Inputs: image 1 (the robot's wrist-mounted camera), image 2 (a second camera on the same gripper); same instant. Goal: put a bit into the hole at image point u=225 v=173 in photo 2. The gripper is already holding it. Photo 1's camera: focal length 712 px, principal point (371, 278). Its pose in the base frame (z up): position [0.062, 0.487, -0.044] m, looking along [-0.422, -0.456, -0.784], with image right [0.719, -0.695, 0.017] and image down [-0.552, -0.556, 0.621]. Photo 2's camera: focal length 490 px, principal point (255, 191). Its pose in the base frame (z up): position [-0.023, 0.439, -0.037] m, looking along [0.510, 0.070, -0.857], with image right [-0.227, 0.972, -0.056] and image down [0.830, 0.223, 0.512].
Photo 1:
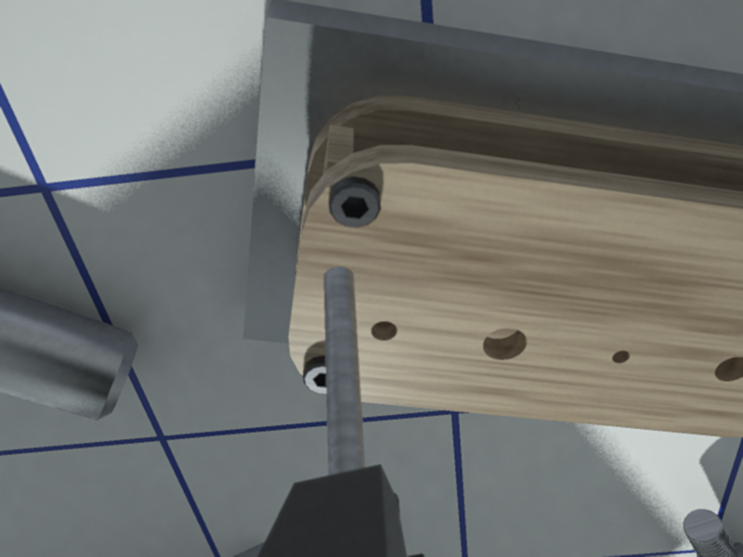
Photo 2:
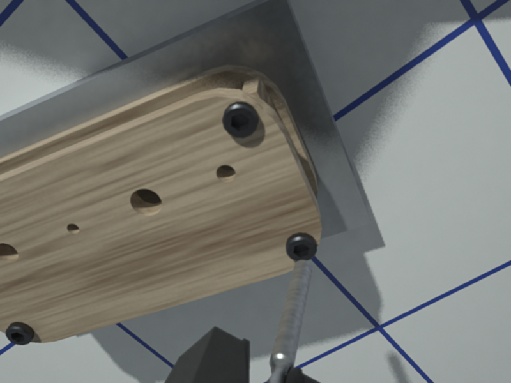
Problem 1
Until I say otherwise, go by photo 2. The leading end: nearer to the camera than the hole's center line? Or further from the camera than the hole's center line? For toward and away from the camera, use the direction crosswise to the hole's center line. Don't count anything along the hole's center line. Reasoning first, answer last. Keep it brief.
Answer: Photo 2: leading end at (303, 267), hole at (225, 173)
Photo 1: leading end at (338, 274), hole at (384, 330)
Let g be the gap along the axis, d the offset away from photo 2's camera, and s the offset to the right in photo 2
s ≈ 14.6 mm
In photo 2 it looks 12.6 mm out along the axis: 0.49 g + 0.86 d - 0.15 s = 12.6
In photo 1 it looks -6.1 mm out along the axis: 0.68 g - 0.58 d - 0.46 s = -6.1
Solving: g = 10.5 mm, d = 11.2 mm
So: Further
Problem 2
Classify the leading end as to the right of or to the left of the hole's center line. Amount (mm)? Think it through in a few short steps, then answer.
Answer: Leading end at (303, 267), hole at (225, 173)
Gap along the axis ≈ 10.4 mm
Pushed straight in, it lands at (301, 231)
Its miss has a component of 80.0 px to the right
Scale that way ≈ 5.48 px/mm
Offset = 80.0 / 5.48 = 14.6 mm
So: Right, 14.6 mm
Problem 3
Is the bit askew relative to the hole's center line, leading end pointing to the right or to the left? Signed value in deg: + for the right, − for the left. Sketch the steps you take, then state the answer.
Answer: Leading end at (303, 267)
20 mm back along its center line: (286, 343)
If it were straight, that would be at (307, 362)
The difference has a component of 23.5 px to the left
At about 7.48 px/mm, that's 23.5 / 7.48 = 3.1 mm
Its tail end leans asin(3.1 / 20) = 9° that way, so its leading end points to the right
So: 9
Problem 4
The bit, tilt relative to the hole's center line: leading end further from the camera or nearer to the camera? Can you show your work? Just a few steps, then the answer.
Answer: If it were straight, the bit would be seen about 40° from end-on
It's seen about 31° from end-on
Its tail end leans 40 - 31 = 9° nearer to the camera, so its leading end points further from the camera
So: Further
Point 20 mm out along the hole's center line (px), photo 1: (389, 455)
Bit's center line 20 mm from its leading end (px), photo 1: (346, 451)
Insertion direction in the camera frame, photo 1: [-0.02, -0.62, 0.78]
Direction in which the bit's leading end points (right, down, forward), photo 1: [-0.06, -0.77, 0.64]
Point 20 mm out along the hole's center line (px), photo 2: (210, 241)
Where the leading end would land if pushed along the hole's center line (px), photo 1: (340, 218)
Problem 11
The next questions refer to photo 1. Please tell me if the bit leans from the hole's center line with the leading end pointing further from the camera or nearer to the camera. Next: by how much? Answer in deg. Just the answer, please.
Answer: Nearer, 12°
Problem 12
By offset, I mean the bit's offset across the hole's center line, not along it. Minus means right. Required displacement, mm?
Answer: -5.2 mm
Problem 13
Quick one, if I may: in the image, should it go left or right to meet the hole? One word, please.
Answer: right
